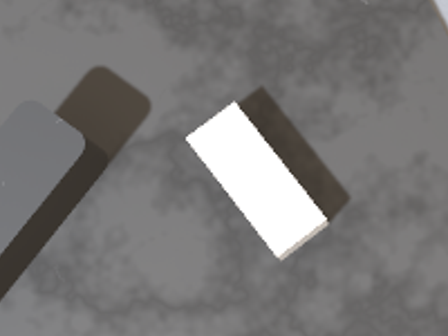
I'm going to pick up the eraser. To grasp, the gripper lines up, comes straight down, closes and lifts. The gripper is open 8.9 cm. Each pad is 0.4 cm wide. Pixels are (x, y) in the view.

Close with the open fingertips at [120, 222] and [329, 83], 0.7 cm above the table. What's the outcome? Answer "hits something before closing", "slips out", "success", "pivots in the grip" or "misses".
success
